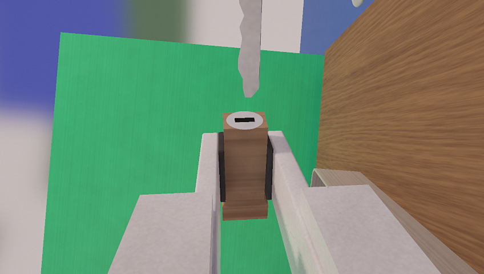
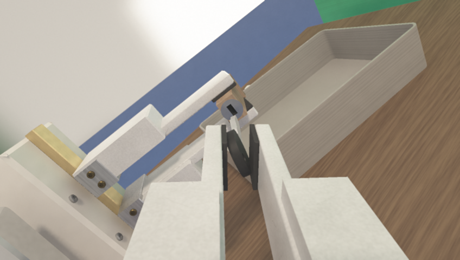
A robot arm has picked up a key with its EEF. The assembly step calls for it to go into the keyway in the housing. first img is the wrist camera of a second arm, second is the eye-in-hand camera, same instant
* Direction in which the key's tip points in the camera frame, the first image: [-0.01, 0.84, 0.55]
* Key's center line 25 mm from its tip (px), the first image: (249, 13)
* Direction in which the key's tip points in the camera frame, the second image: [-0.05, -0.40, 0.91]
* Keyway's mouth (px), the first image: (244, 120)
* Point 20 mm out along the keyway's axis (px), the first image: (245, 62)
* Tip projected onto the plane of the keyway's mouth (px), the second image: (233, 111)
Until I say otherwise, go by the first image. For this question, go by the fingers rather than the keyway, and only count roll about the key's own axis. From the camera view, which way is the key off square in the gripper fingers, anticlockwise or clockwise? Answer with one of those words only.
anticlockwise
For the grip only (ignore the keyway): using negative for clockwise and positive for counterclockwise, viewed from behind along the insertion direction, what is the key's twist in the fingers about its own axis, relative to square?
25°
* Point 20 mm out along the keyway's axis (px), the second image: (233, 123)
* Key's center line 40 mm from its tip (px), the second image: (238, 152)
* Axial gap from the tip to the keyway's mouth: 9 mm
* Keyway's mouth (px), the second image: (232, 109)
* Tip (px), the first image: (248, 95)
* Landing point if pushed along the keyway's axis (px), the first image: (248, 120)
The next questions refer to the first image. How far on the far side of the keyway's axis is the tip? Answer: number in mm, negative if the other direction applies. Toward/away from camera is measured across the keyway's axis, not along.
0
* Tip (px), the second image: (233, 117)
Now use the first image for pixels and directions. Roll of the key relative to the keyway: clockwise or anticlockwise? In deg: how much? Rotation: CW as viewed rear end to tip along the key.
Clockwise, 12 deg
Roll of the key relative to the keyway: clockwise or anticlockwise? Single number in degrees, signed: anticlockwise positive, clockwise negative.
-12
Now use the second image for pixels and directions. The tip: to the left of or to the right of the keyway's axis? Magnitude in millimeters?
0 mm
